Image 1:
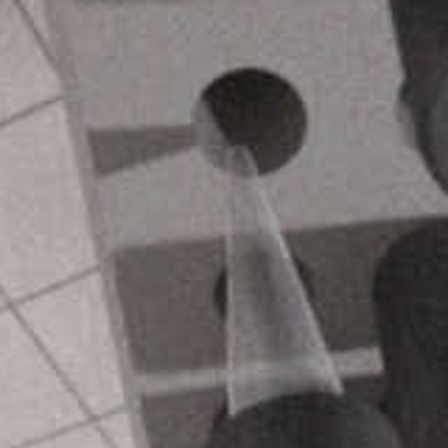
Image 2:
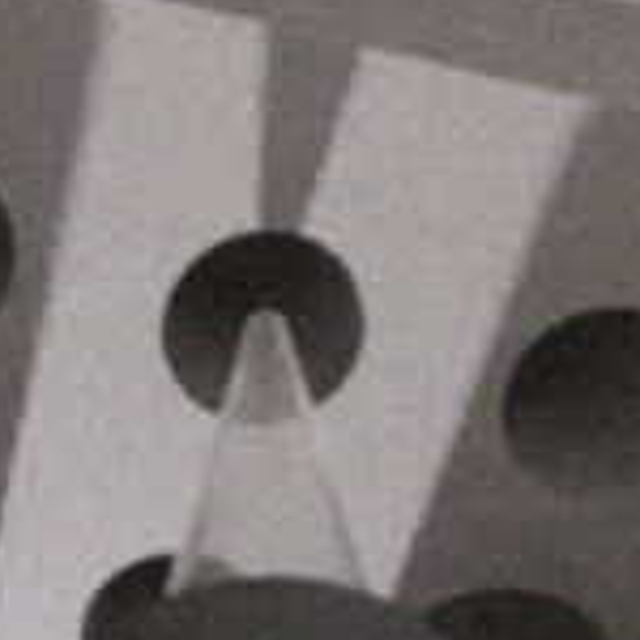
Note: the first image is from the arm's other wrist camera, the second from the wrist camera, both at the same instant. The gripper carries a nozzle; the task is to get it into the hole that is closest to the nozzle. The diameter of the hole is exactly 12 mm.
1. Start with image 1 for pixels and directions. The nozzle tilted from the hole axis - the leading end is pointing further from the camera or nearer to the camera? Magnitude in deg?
nearer, 4°
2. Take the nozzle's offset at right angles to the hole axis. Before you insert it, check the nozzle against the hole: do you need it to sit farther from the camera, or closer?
Closer
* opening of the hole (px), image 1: (249, 124)
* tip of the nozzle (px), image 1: (237, 154)
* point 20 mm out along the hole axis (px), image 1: (257, 239)
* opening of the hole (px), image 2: (263, 329)
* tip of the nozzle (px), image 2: (266, 328)
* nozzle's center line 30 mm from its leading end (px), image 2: (268, 601)
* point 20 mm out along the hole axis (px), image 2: (303, 465)
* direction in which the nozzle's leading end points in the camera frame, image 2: [0.09, -0.53, 0.85]
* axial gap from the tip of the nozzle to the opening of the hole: 0.43 cm
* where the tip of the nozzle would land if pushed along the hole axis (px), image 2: (258, 304)
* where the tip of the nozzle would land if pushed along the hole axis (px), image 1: (236, 131)
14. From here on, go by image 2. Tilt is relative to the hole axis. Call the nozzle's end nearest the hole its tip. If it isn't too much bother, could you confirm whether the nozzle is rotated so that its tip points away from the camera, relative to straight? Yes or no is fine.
No
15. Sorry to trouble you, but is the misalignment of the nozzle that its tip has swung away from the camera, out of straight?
No
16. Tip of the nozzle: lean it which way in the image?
Left
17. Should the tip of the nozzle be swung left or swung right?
It should be swung left.
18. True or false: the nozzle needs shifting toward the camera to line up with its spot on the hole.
False
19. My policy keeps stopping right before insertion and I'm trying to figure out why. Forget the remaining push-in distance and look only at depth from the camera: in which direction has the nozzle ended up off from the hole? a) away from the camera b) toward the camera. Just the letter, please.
b
